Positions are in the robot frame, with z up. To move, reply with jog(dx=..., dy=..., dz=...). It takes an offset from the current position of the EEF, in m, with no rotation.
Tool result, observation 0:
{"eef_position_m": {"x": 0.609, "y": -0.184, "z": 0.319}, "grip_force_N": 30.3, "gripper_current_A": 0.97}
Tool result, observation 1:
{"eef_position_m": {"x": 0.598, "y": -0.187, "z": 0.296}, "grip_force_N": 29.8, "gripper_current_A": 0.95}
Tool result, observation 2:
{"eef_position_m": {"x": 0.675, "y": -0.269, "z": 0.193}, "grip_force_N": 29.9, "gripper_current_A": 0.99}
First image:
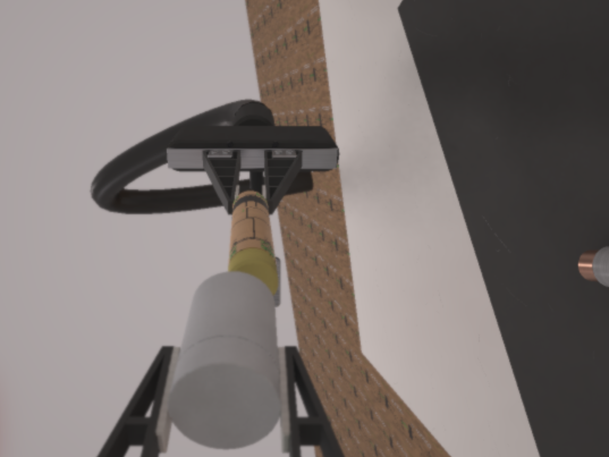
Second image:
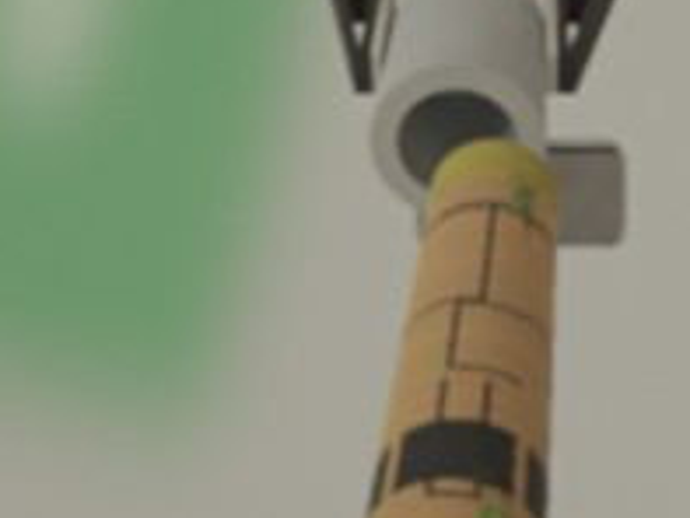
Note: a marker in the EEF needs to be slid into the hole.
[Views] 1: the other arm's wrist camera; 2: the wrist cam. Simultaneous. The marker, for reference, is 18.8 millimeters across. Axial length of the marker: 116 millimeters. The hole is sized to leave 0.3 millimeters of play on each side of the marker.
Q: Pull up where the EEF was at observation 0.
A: {"x": 0.609, "y": -0.184, "z": 0.319}

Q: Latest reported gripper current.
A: 0.99 A

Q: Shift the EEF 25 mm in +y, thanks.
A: jog(dx=0.000, dy=0.025, dz=0.000)
